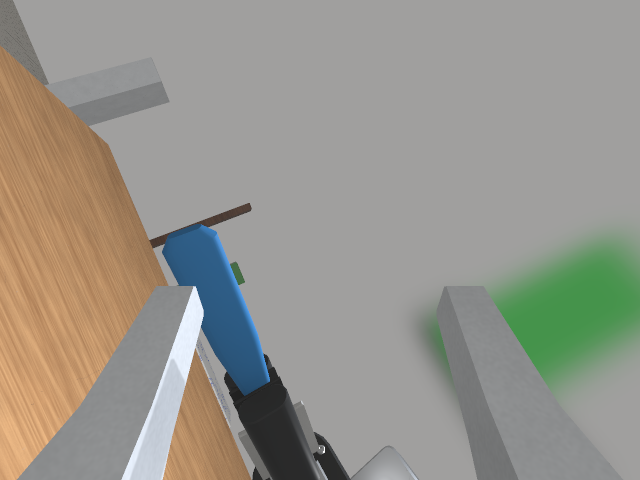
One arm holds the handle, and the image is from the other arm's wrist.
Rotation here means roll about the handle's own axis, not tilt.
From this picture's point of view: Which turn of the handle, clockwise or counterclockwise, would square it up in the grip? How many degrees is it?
counterclockwise, 5°
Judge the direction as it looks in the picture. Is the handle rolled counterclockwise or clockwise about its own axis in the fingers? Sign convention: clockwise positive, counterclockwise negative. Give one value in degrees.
+5
